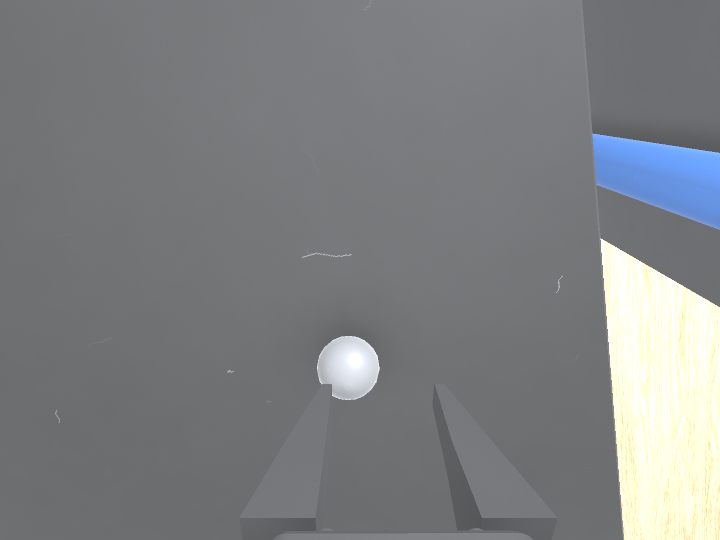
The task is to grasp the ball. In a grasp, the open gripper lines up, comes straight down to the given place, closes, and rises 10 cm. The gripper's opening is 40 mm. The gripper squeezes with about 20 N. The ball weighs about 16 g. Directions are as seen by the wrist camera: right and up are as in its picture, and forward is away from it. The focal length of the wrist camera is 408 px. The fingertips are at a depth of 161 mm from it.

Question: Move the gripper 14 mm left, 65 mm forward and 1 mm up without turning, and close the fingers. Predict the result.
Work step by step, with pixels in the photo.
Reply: Open fingertips: [314, 355] and [386, 355]
Their height above the table: 29 mm
Way in: clear.
The fingers overlap it by 4 mm from their tips.
They meet a corner or a slope.
That's too steep for friction to hold.
Answer: It slips out as the fingers close.

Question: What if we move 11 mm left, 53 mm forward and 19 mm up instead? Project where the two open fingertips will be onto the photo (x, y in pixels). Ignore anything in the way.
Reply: [318, 327] and [394, 327]

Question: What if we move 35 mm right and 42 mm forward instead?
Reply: [407, 368] and [487, 368]
